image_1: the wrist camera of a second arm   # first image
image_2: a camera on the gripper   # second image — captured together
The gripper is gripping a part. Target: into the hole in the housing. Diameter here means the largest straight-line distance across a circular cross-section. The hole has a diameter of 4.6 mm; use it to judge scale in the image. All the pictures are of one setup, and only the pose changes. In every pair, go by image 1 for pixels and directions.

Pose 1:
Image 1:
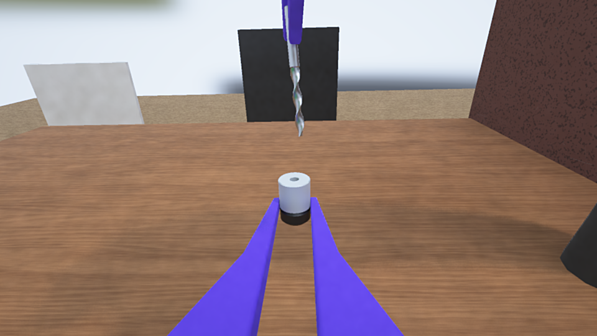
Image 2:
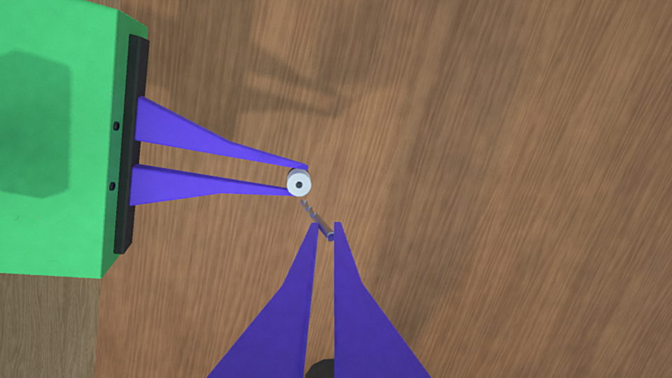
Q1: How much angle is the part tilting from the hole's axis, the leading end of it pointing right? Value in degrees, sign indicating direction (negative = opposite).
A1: +3.6

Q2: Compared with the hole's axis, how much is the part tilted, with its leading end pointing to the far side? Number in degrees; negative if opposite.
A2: -10.2

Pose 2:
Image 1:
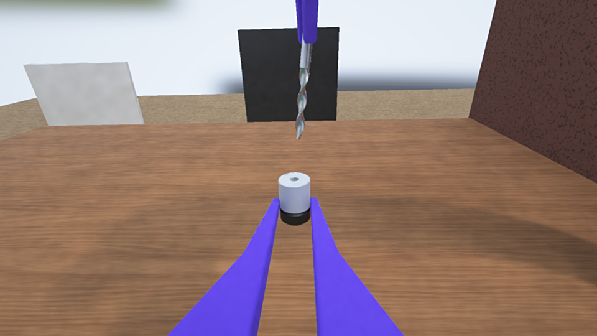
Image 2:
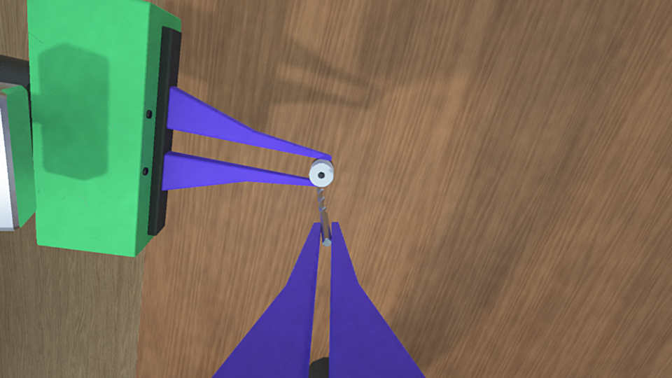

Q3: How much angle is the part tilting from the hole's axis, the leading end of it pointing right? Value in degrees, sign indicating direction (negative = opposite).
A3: -6.5

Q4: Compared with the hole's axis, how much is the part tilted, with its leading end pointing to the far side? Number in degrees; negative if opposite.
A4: -6.7

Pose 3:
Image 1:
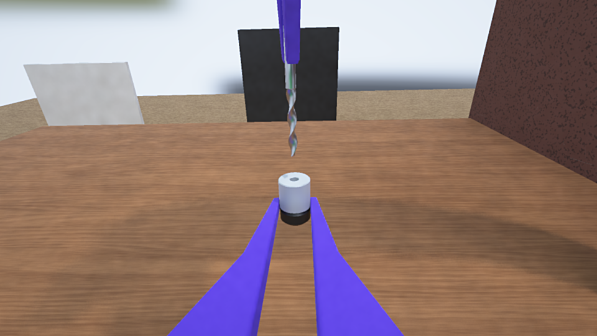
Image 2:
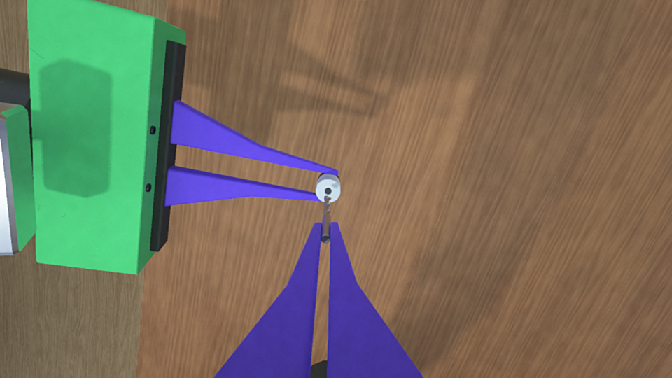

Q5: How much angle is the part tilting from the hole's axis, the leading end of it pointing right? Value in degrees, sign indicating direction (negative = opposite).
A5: 0.0

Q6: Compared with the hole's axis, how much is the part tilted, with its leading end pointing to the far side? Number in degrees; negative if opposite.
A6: 0.0

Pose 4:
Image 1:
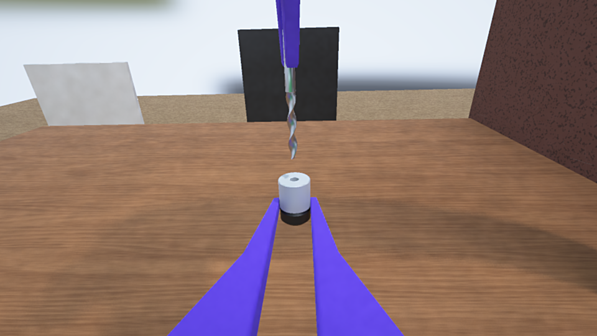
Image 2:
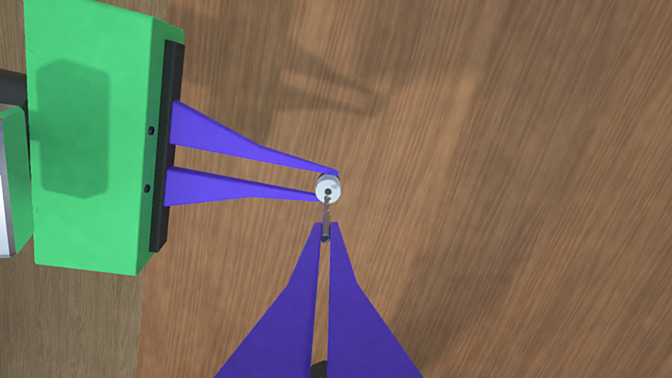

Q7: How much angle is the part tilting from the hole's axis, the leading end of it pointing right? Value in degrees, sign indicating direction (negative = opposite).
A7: +0.3

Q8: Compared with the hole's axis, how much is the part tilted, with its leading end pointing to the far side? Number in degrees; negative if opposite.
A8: 0.0

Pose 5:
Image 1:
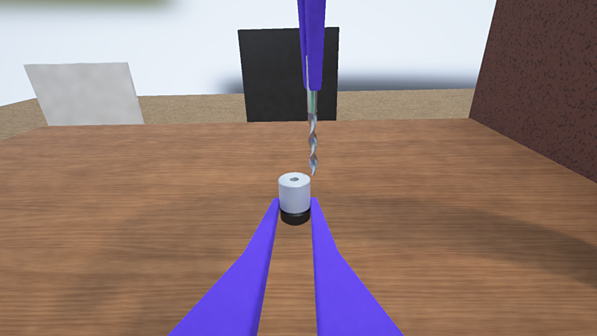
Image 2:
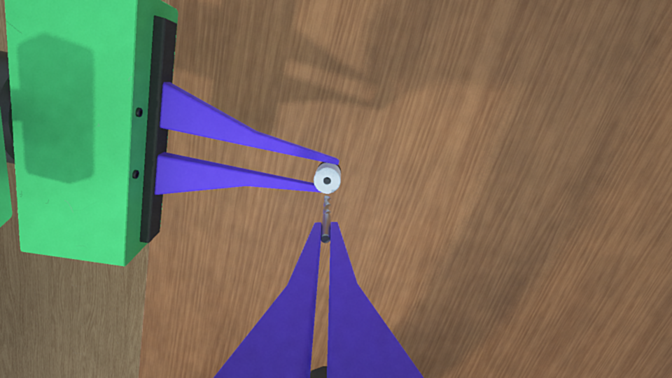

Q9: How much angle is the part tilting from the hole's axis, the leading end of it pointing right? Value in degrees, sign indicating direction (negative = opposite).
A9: +0.6

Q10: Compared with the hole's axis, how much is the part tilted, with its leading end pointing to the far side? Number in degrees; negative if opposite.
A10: -2.1
